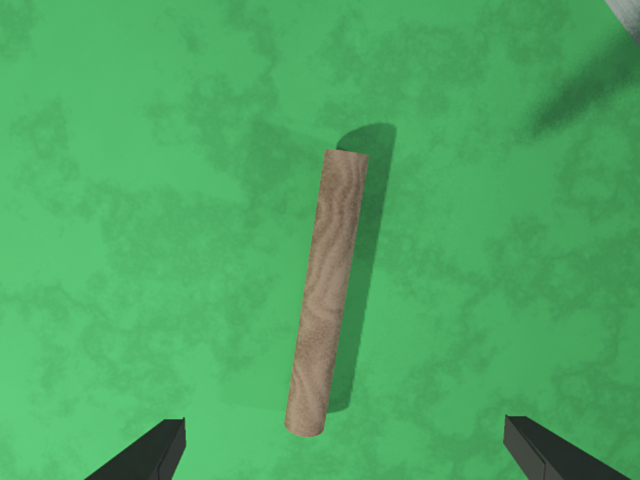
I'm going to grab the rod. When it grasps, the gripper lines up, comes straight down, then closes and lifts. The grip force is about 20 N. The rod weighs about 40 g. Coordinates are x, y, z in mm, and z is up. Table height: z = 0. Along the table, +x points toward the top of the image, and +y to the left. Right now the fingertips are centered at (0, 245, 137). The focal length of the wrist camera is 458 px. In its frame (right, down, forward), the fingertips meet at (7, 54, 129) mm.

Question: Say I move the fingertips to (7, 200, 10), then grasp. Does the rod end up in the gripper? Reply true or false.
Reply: false

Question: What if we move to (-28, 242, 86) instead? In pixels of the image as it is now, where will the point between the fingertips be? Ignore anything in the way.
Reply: (342, 421)

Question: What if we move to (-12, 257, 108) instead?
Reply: (304, 415)

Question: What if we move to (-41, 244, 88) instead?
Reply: (337, 455)
